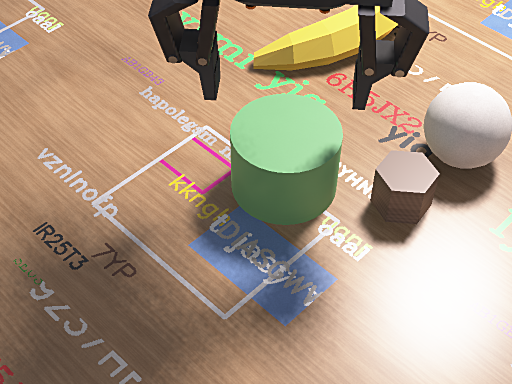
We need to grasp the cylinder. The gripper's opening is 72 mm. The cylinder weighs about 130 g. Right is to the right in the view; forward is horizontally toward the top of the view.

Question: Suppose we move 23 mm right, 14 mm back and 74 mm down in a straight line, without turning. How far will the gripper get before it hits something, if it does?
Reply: About 31 mm
